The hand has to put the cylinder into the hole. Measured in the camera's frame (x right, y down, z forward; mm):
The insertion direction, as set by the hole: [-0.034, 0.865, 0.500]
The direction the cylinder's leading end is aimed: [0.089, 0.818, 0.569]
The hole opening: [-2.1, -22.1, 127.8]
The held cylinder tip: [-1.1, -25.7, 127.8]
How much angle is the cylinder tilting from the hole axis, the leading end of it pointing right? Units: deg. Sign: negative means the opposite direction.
+7

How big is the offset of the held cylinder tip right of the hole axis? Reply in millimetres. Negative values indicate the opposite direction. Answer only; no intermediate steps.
+1.0

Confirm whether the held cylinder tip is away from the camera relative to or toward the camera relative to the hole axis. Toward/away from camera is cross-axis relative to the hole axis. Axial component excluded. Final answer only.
Away

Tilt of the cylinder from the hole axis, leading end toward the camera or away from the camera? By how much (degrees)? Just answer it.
Away, 5°
